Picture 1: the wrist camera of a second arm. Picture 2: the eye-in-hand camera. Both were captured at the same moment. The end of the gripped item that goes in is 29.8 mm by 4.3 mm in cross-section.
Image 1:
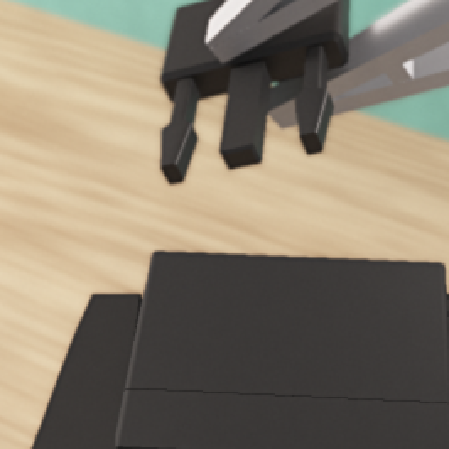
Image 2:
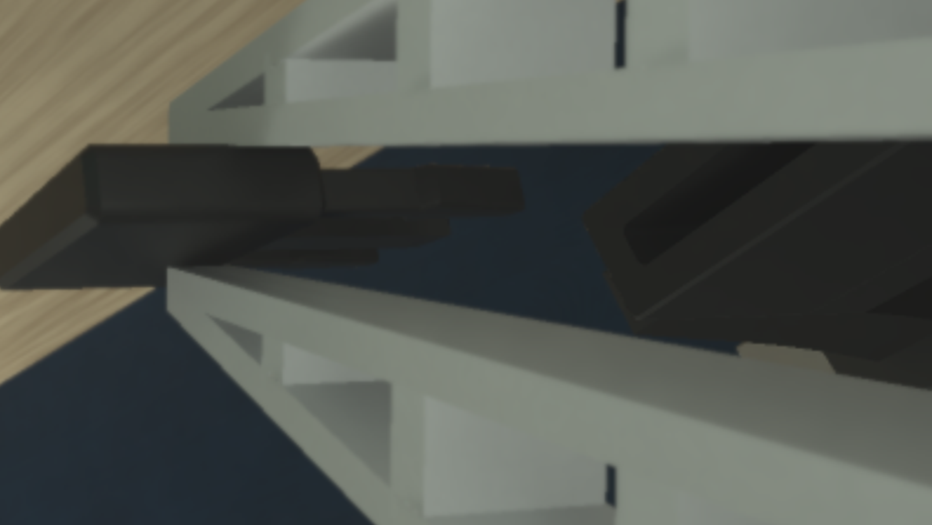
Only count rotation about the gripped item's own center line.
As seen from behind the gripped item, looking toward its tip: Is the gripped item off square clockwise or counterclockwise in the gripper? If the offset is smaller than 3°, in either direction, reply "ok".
counterclockwise
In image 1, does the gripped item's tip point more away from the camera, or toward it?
toward
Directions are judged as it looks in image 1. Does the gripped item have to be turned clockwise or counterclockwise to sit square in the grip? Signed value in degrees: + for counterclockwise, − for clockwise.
18
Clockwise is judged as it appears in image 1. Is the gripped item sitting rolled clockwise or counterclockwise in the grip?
clockwise
